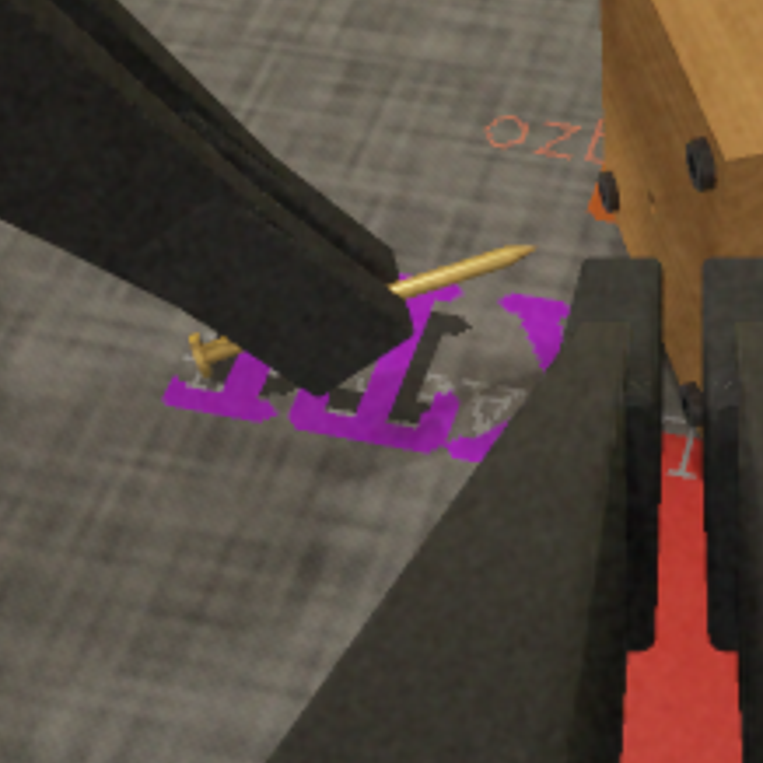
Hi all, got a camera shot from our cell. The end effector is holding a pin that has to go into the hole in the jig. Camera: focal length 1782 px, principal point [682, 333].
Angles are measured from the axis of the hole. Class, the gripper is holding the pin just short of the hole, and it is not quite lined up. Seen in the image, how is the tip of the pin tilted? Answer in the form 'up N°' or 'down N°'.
up 6°
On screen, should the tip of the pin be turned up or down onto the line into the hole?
down
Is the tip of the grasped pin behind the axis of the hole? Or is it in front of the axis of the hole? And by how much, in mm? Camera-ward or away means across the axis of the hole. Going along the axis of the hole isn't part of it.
Behind, 2 mm
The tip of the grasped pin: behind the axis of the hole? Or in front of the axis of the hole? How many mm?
Behind, 2 mm
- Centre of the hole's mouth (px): [652, 203]
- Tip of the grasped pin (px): [536, 247]
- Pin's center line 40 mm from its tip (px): [226, 347]
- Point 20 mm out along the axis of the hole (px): [497, 235]
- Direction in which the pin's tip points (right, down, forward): [0.94, -0.31, 0.15]
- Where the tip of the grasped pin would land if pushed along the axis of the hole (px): [652, 223]
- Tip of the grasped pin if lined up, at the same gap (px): [534, 227]
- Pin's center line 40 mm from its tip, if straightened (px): [215, 314]
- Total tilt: 7°
